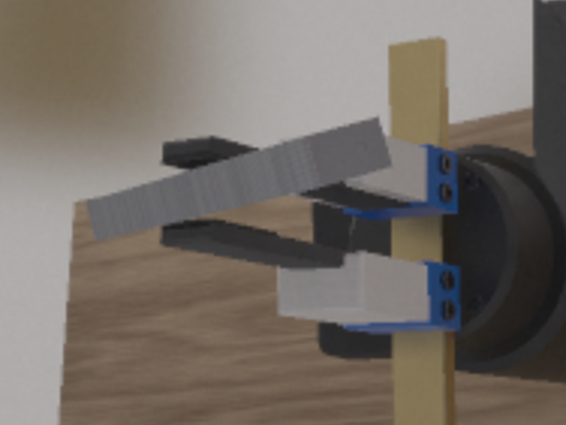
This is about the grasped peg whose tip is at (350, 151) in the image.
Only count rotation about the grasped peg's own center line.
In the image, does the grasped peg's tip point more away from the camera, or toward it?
toward
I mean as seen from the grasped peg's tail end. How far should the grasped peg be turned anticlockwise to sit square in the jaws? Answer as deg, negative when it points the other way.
+19
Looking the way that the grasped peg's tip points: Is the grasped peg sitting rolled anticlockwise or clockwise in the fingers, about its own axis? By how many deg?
19° clockwise
